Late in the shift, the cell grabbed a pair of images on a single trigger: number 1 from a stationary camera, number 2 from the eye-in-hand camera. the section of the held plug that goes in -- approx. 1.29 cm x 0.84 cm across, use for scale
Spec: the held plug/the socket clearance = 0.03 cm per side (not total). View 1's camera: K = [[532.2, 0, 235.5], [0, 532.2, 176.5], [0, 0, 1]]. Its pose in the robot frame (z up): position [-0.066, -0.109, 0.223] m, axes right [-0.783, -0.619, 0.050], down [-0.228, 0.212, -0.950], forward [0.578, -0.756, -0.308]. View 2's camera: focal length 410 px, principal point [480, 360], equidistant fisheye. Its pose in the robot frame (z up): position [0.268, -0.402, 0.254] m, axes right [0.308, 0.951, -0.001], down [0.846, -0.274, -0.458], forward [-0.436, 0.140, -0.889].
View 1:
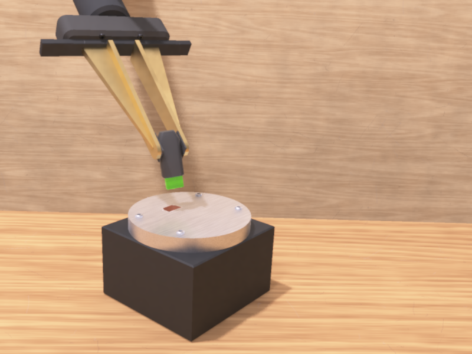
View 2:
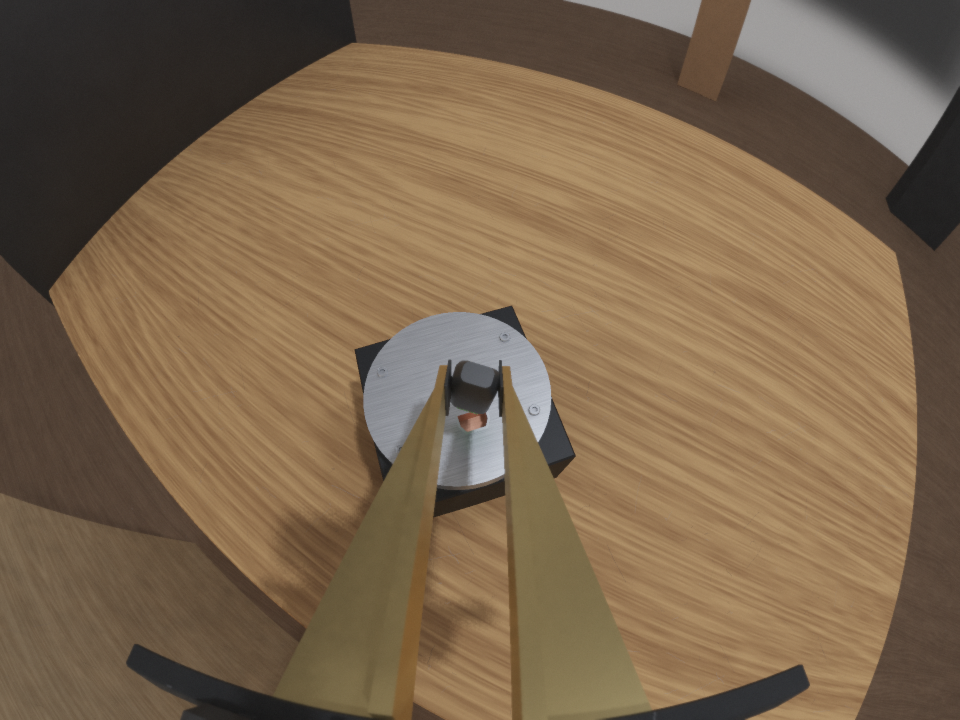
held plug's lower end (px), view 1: [174, 187]
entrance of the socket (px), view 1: [171, 208]
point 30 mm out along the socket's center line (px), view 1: [171, 171]
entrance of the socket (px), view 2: [473, 420]
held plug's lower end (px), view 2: [469, 402]
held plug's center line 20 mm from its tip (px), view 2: [472, 391]
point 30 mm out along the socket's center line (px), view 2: [472, 396]
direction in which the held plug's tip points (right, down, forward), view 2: [-0.08, 0.32, 0.94]
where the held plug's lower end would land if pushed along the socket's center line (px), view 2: [470, 416]
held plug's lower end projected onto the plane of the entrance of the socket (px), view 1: [174, 208]

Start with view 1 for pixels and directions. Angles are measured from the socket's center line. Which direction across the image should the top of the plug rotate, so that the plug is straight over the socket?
Right

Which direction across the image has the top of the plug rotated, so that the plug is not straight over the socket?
Left

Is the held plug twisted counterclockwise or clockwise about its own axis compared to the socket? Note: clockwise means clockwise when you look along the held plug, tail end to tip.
clockwise

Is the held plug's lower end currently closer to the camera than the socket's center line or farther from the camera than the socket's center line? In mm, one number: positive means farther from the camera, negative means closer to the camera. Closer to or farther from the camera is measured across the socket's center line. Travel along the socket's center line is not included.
-1.3

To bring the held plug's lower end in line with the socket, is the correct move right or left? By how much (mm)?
2.3 mm left

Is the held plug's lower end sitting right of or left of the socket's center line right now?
right

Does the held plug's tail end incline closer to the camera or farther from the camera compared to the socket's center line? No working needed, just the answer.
farther

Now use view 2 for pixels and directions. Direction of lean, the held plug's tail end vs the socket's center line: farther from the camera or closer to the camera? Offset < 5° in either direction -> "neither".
closer

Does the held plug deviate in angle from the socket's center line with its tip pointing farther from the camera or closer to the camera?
farther
